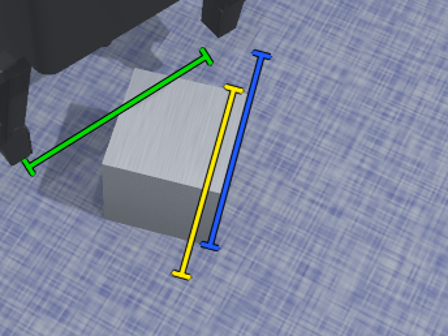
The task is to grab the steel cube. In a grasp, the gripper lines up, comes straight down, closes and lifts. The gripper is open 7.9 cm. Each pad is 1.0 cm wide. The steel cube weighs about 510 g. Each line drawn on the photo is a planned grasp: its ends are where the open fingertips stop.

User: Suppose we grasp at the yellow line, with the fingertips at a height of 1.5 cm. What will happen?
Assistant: It's held firmly, and lifts cleanly.
